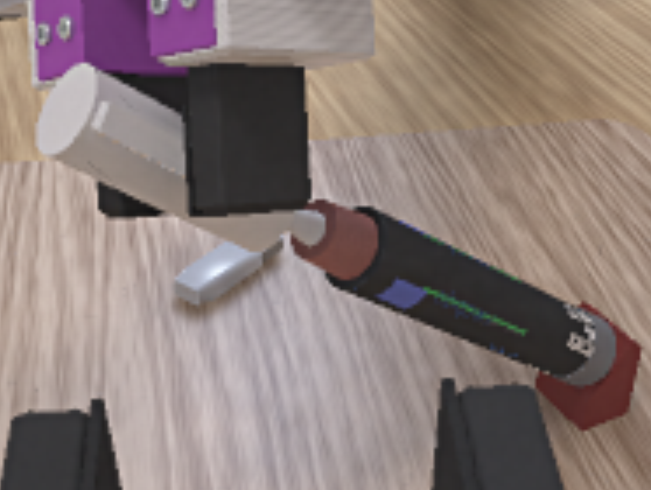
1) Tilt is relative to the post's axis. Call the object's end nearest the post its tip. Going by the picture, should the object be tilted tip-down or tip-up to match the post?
tip-up
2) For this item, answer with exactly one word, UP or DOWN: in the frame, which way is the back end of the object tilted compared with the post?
UP
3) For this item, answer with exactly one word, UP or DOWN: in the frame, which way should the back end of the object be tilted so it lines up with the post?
DOWN
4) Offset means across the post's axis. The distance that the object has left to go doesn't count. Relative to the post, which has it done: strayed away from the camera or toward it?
away
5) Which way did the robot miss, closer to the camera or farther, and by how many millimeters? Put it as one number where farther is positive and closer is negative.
+1.8 mm
